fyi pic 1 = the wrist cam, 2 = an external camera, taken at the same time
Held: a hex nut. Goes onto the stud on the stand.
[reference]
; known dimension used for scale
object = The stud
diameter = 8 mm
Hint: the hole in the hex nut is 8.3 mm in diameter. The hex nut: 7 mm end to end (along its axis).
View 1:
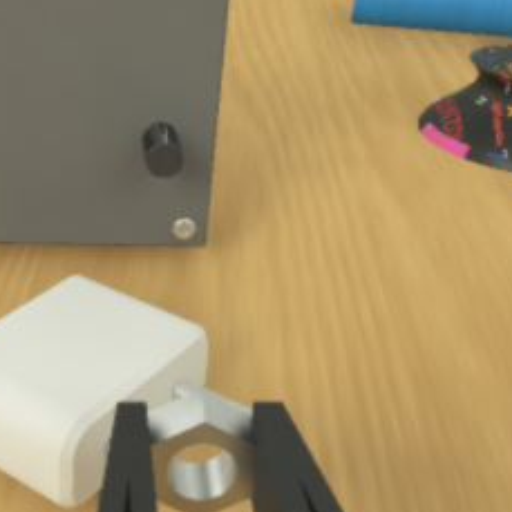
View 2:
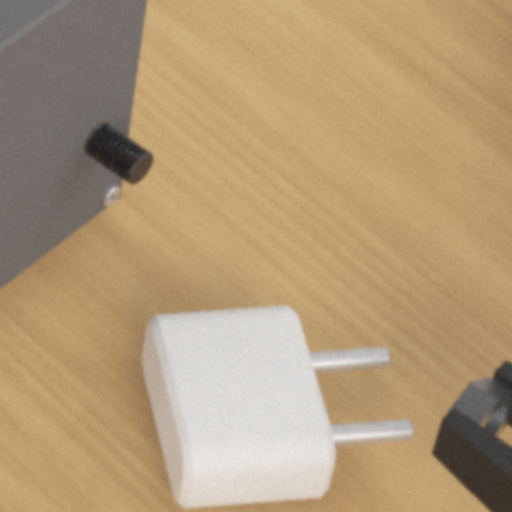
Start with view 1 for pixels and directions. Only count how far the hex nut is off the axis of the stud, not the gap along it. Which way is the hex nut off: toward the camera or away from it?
Away from the camera, 0.9 mm.

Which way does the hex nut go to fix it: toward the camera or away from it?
Toward the camera, 0.9 mm.

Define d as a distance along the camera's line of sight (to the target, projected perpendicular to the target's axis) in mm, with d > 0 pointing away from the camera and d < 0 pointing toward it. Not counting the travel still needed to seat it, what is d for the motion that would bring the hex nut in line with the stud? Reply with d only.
-0.9

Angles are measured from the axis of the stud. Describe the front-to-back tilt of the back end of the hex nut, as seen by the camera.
Leaning toward the camera

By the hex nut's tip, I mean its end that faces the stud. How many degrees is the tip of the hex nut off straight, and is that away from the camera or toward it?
3°, away from the camera

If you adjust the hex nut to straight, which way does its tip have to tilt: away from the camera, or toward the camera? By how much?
Toward the camera, 3 degrees

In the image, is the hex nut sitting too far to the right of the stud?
No

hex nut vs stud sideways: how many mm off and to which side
2.5 mm, left
